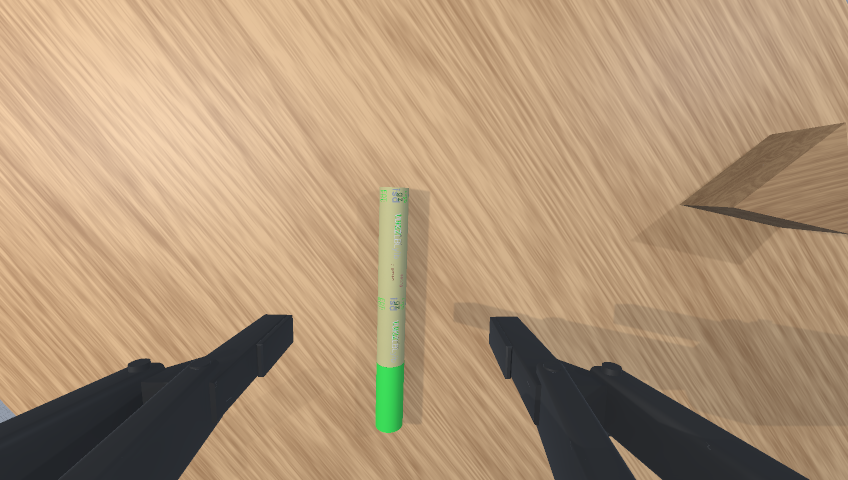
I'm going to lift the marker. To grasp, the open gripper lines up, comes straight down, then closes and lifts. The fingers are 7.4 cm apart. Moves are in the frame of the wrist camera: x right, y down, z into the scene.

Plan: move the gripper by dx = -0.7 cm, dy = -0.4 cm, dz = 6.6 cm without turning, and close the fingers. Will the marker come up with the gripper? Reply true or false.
true

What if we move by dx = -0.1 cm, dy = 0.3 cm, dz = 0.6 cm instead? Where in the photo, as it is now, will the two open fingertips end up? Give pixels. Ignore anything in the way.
[297, 332] and [484, 333]

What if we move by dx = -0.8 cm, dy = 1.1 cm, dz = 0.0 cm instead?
[272, 357] and [468, 359]

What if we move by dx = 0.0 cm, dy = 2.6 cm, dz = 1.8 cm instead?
[308, 378] and [481, 379]

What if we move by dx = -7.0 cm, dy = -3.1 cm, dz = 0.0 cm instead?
[106, 246] and [303, 248]
